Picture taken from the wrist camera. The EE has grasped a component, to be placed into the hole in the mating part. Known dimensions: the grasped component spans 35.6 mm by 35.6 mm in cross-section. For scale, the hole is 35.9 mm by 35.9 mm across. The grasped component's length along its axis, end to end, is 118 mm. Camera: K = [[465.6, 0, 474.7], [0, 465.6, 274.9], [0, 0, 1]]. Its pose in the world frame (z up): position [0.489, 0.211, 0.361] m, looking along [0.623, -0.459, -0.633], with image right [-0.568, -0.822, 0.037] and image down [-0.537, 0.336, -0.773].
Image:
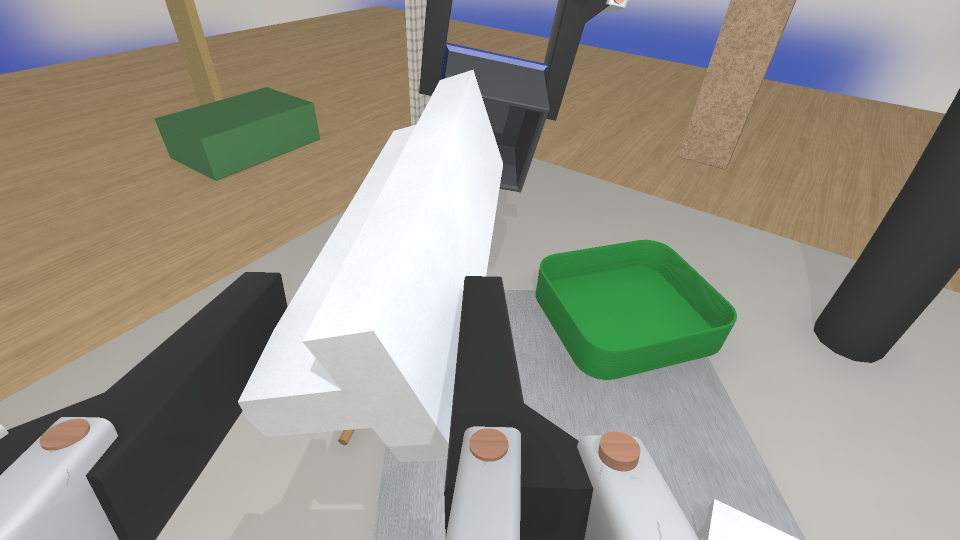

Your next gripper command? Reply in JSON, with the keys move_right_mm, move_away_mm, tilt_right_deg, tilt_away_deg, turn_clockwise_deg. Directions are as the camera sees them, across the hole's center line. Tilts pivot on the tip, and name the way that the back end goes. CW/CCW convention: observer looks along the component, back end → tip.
{"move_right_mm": 16.7, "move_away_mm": 11.9, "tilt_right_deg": 6, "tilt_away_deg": 7, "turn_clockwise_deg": 30}
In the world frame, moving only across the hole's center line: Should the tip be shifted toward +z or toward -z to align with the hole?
-z
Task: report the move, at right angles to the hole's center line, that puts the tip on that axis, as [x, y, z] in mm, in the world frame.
[-7.8, -14.3, -12.4]
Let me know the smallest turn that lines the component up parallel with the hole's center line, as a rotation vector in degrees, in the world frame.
[-5, -6, 6]
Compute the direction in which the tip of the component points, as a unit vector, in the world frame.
[0.75, -0.66, 0.03]
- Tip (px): (443, 132)
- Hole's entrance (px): (485, 145)
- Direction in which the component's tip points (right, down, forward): [0.12, -0.65, 0.75]
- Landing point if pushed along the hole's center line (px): (445, 115)
